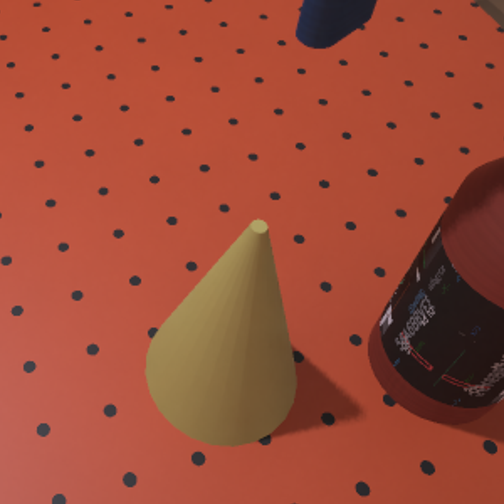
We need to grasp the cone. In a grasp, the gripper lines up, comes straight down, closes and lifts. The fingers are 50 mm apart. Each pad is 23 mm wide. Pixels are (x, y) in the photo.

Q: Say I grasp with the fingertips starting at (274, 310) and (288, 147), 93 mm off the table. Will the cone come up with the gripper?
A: No.
